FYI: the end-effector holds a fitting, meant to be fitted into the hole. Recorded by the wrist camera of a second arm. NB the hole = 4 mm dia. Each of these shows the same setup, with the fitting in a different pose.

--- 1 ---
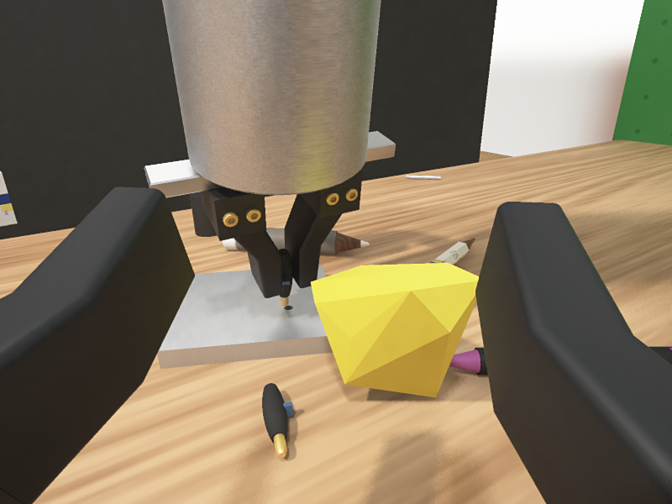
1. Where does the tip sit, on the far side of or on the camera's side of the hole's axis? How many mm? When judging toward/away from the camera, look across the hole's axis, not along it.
Camera's side, 0.1 mm
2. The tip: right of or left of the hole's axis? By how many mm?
Left, 1.7 mm

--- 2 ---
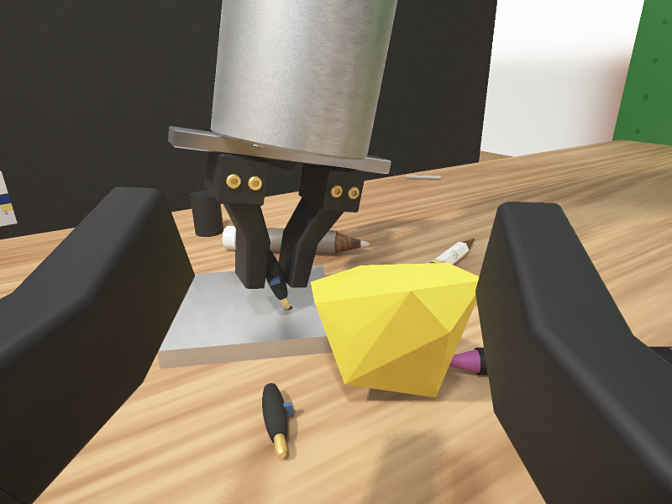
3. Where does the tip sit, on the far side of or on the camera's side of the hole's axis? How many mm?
Camera's side, 1.0 mm
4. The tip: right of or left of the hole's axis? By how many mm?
Left, 0.6 mm

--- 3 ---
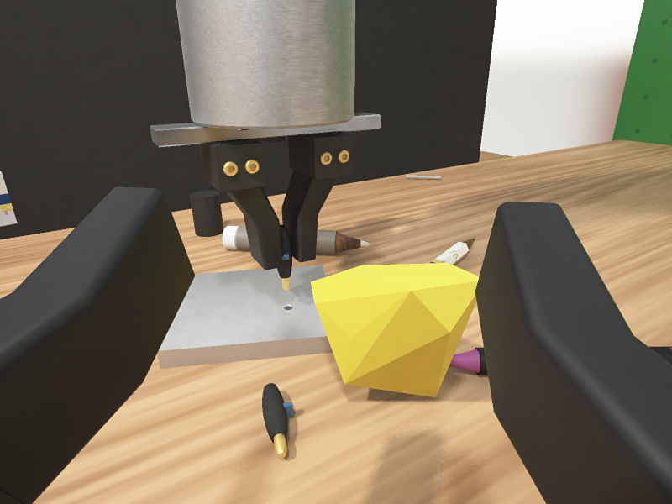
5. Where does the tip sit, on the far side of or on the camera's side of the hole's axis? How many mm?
Far side, 1.1 mm
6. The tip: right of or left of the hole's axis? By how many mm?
Left, 0.3 mm

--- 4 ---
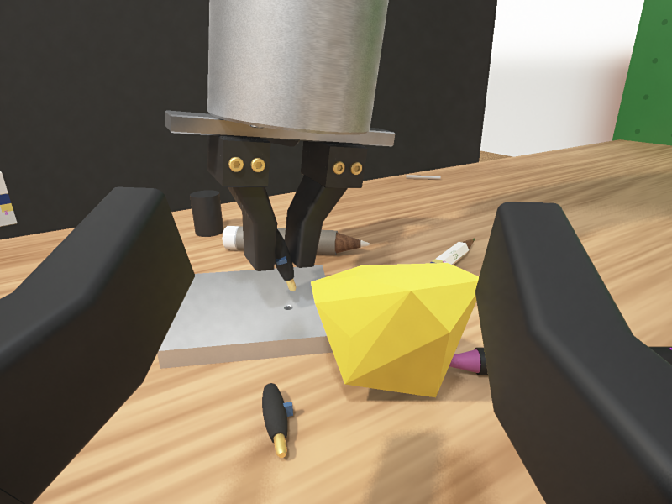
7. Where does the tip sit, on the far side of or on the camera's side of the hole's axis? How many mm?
Far side, 0.4 mm
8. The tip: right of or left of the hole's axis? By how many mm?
Right, 2.6 mm

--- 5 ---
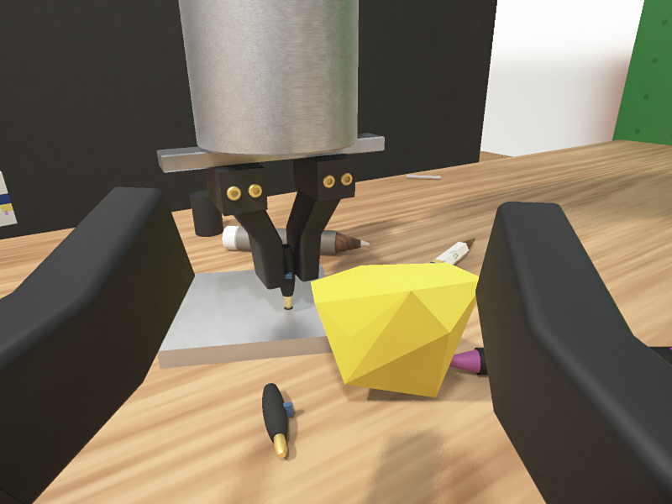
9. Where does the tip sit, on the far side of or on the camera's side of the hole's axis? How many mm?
0.0 mm
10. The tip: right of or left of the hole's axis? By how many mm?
0.0 mm

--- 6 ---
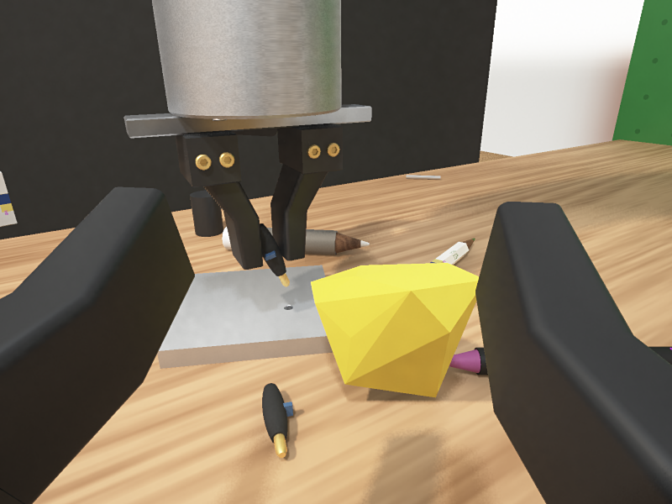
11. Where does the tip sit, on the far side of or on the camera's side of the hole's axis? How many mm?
Camera's side, 4.9 mm

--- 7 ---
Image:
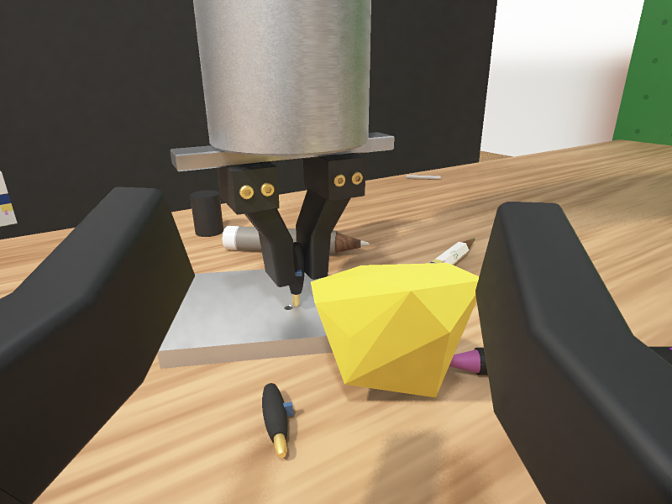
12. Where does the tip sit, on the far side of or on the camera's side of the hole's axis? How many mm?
Far side, 1.3 mm
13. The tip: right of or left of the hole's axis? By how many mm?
Right, 3.6 mm

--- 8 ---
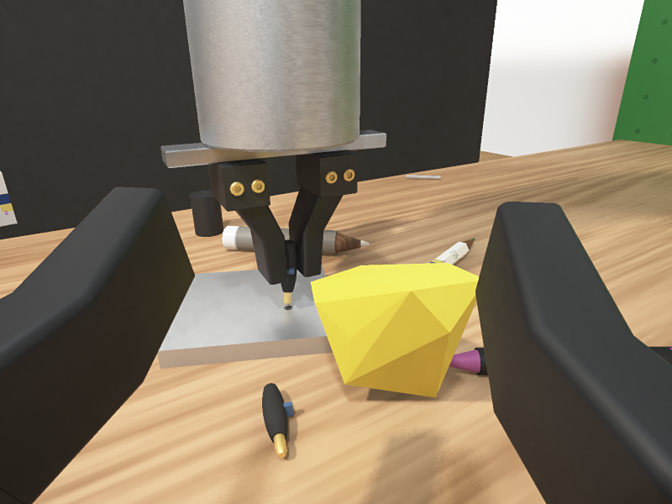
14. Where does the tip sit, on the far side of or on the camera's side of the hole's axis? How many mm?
Far side, 1.3 mm
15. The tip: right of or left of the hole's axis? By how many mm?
Left, 0.4 mm
